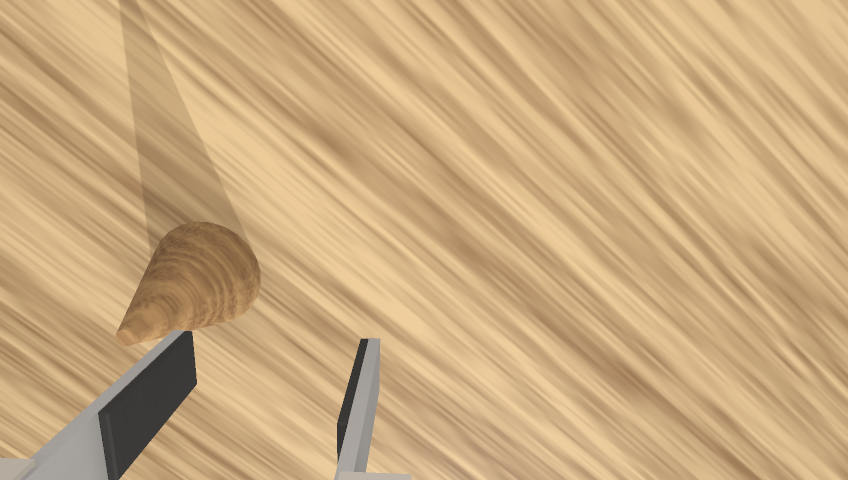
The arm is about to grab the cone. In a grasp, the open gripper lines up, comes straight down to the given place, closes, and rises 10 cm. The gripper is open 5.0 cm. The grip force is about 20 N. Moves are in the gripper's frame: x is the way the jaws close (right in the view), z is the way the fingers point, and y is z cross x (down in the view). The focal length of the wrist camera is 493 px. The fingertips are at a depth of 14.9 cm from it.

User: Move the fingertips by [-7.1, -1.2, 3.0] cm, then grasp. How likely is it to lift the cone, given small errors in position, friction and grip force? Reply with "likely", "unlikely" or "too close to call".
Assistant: too close to call

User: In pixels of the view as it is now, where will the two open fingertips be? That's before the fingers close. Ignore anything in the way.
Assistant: [30, 276] and [171, 282]

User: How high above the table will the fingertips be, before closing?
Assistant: 4.4 cm

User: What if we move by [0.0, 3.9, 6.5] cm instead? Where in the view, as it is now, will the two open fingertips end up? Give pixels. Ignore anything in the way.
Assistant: [268, 363] and [378, 368]

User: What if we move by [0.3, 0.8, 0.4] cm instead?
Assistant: [211, 374] and [370, 380]

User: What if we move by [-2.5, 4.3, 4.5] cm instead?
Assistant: [193, 394] and [313, 399]
